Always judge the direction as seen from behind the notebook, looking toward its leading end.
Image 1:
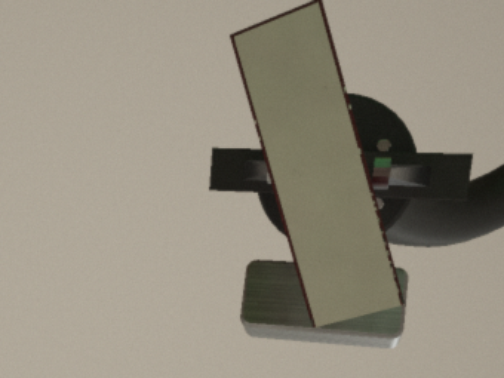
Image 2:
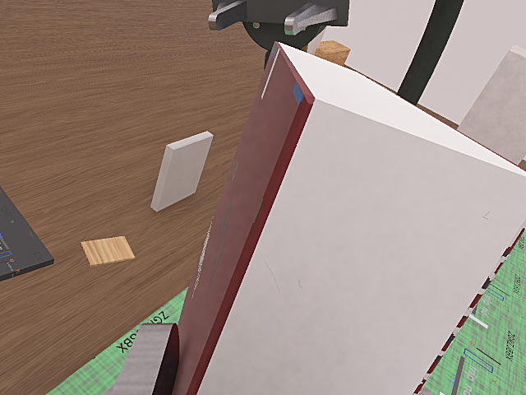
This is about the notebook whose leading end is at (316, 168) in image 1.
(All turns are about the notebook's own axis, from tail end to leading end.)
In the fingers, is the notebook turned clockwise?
yes

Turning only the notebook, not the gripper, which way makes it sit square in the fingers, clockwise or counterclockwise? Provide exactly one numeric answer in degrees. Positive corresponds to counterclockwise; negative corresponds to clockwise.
21
